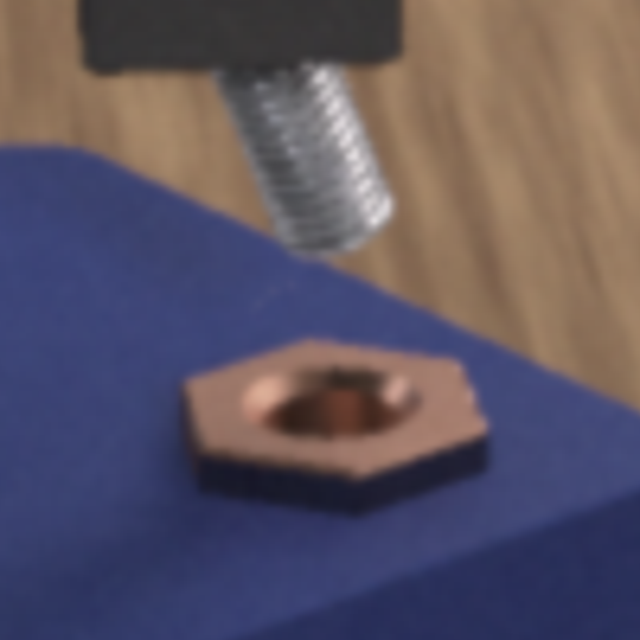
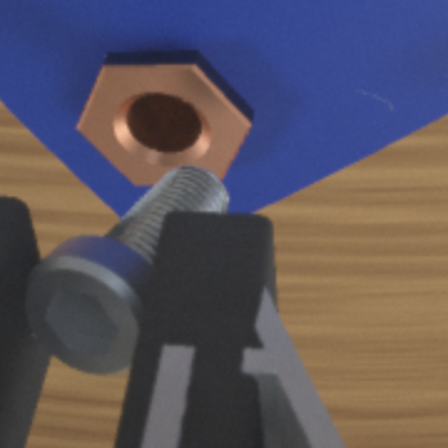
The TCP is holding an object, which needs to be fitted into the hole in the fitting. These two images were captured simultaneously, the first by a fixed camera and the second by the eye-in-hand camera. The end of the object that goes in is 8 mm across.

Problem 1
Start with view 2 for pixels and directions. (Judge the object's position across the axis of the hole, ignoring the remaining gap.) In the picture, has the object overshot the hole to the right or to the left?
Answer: It has overshot to the right.

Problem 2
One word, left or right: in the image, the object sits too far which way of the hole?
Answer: right

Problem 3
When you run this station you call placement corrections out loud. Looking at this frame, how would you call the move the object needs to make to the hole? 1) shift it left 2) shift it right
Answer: 1

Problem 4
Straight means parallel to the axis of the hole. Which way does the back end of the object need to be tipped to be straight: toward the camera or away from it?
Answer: The back end needs to be tipped away from the camera.

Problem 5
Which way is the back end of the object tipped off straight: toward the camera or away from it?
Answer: The back end is tipped toward the camera.

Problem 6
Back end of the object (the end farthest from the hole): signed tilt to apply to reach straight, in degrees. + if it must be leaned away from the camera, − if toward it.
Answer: 14°

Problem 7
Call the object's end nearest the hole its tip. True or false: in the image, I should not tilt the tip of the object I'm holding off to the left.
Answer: False

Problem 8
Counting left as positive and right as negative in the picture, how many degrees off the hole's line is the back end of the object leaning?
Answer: 16°

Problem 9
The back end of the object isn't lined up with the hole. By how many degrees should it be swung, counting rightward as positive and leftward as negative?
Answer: +16°
